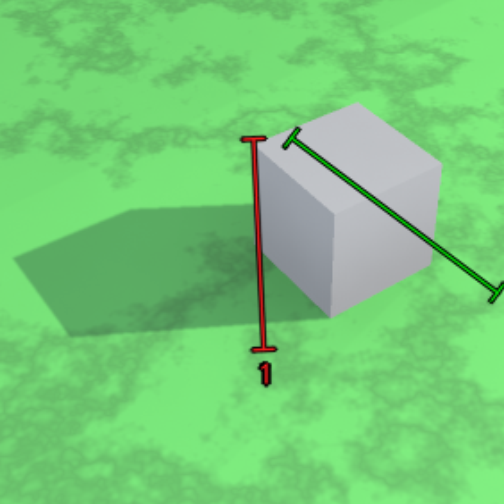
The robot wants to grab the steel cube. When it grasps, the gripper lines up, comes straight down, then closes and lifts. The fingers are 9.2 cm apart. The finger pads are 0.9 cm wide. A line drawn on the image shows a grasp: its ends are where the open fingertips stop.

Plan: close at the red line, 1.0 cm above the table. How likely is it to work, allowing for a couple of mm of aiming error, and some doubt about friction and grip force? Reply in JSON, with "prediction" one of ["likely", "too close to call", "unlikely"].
{"prediction": "unlikely"}
